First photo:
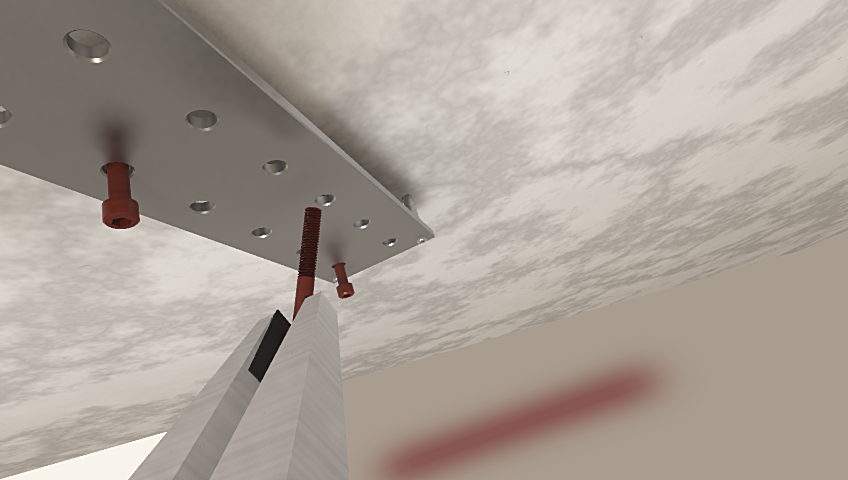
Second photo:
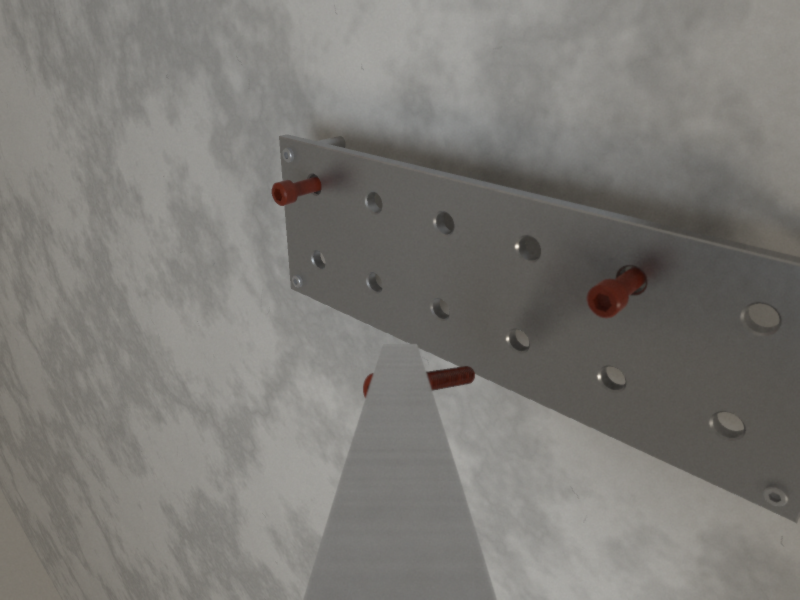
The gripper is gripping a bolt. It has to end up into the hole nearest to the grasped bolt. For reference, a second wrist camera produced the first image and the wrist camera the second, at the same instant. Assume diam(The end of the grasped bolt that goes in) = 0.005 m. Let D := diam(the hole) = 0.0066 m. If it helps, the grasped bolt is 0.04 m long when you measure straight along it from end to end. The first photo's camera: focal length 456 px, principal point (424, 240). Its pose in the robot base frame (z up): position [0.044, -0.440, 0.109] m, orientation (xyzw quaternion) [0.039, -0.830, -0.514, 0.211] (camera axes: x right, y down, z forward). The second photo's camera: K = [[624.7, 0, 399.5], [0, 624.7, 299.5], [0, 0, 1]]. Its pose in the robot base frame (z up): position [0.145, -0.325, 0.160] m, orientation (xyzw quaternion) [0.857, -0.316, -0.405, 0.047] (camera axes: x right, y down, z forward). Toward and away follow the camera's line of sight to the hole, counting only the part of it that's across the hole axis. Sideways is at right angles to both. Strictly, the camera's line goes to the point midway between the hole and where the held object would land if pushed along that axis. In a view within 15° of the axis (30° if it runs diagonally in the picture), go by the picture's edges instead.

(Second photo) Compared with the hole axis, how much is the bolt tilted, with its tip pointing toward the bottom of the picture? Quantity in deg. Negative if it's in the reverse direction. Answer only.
13

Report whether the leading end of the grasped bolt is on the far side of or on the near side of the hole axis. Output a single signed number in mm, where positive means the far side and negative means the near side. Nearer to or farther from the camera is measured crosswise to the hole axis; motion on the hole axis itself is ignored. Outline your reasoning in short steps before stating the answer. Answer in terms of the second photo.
The second photo: tip at (467, 374), hole at (517, 341)
The first photo: tip at (313, 209), hole at (275, 167)
Let g be the gap along the axis, d the offset away from the second photo's camera, and s the offset downward in the second photo
s ≈ -0.3 mm
In the second photo it looks 16.4 mm out along the axis: 0.65 g + 0.76 d = 16.4
In the first photo it looks 8.0 mm across the axis (right is positive): 0.99 d + 0.16 s = 8.0
Solving: g = 15.7 mm, d = 8.1 mm
Final answer: 8.1

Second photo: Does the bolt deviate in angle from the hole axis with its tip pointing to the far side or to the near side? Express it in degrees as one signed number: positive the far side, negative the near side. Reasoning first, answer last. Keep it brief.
Tip at (467, 374)
10 mm back along its center line: (447, 378)
If it were straight, that would be at (445, 390)
The difference has a component of 7.1 px to the near side
At about 2.53 px/mm, that's 7.1 / 2.53 = 2.8 mm
Its tail end leans asin(2.8 / 10) = 16° that way, so its tip points to the far side
Final answer: 16
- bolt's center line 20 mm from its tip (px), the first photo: (306, 276)
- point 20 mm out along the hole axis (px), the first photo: (288, 225)
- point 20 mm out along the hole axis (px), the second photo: (476, 370)
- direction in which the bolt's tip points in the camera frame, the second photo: [0.61, 0.01, 0.79]
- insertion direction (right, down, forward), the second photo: [0.66, -0.34, 0.67]
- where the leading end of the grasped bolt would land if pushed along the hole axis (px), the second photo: (499, 352)
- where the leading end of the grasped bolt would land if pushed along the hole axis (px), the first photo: (302, 166)
